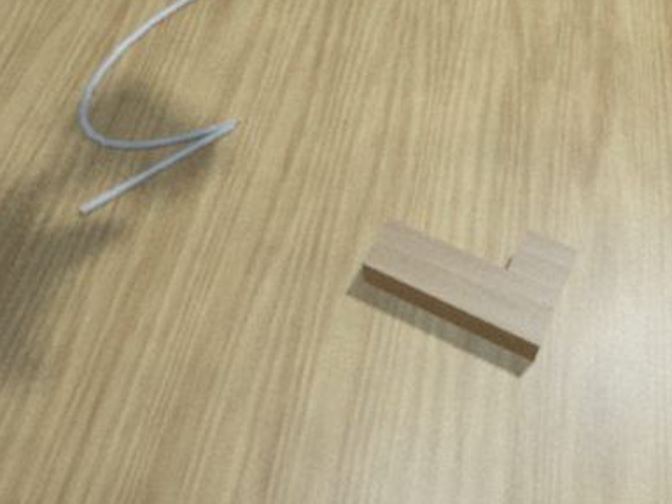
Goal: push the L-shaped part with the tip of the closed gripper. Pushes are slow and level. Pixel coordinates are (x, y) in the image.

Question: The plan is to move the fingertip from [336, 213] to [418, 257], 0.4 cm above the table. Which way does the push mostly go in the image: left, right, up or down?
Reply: right

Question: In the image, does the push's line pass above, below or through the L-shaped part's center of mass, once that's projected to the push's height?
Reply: Through it

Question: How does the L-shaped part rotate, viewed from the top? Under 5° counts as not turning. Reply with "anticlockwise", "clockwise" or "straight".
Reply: straight
